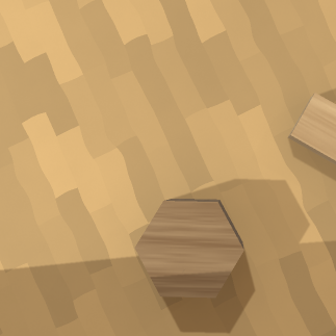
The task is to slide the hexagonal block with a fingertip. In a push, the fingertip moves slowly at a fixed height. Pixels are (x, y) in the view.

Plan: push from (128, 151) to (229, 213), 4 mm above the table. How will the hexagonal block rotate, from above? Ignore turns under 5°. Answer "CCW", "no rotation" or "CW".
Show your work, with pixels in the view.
In the view, it goes mostly right.
The center of mass is at (192, 244).
The push's line passes above the center of mass.
Pushing right, above the center of mass, turns it clockwise.
Answer: CW
